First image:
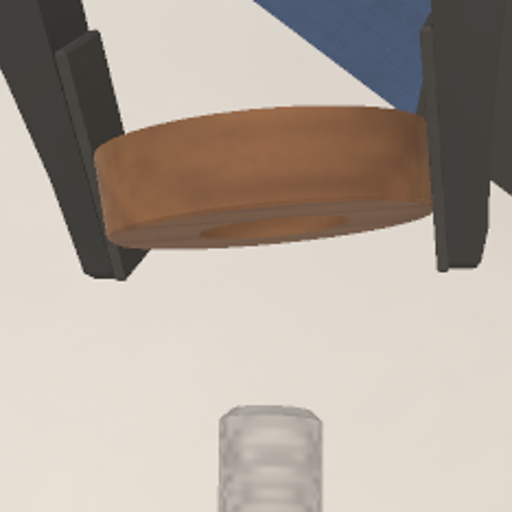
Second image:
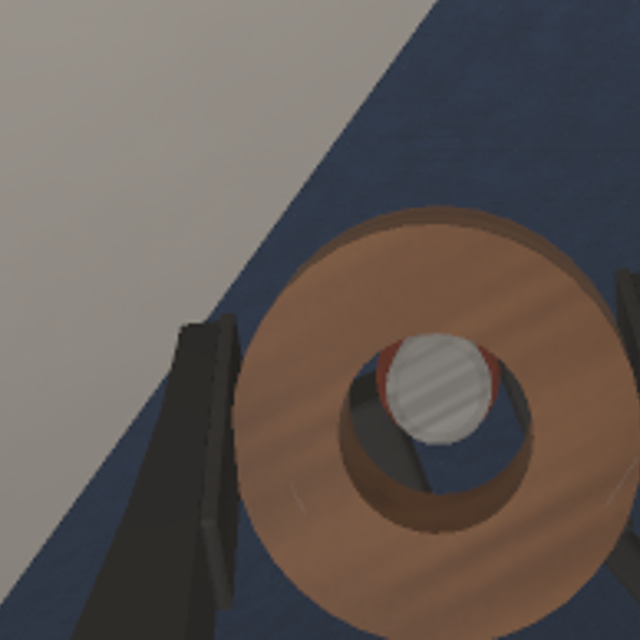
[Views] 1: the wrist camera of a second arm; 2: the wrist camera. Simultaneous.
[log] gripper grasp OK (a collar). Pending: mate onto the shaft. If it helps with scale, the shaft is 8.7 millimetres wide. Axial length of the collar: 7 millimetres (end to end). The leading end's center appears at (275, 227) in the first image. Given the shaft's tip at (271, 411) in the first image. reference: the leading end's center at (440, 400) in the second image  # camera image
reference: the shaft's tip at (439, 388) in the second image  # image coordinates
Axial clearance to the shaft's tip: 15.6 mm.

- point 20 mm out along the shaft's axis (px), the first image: (273, 173)
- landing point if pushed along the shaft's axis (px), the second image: (439, 383)
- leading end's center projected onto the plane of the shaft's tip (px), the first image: (273, 412)
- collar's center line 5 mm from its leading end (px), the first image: (267, 165)
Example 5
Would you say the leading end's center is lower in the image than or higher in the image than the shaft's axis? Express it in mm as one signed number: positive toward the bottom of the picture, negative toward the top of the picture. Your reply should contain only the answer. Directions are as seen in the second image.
-0.4
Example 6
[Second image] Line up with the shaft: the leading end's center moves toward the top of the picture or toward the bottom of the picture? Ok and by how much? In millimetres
0.4 mm down
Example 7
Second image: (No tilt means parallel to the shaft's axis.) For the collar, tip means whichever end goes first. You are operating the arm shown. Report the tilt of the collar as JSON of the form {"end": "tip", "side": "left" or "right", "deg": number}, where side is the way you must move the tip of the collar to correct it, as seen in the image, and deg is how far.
{"end": "tip", "side": "left", "deg": 3}
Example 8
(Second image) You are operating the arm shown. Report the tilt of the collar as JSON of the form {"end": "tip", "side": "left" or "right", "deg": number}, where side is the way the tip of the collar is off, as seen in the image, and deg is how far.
{"end": "tip", "side": "right", "deg": 3}
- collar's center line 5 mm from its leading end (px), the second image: (436, 425)
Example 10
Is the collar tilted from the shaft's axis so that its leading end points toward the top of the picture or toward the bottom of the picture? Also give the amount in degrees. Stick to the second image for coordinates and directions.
13° up
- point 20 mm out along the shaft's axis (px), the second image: (440, 413)
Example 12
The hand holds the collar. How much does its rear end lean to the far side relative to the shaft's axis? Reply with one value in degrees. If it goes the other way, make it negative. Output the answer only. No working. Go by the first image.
-11
